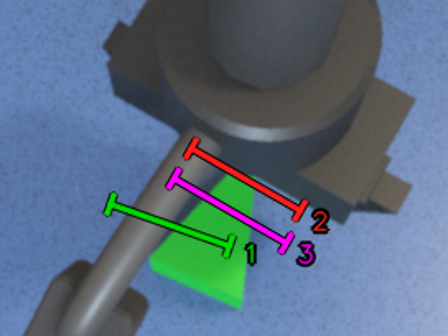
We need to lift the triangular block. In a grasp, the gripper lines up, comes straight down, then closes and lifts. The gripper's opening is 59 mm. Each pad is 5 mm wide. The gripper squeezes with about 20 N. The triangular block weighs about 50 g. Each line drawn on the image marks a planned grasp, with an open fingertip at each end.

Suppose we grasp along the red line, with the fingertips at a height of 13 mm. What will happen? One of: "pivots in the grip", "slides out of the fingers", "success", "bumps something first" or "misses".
success
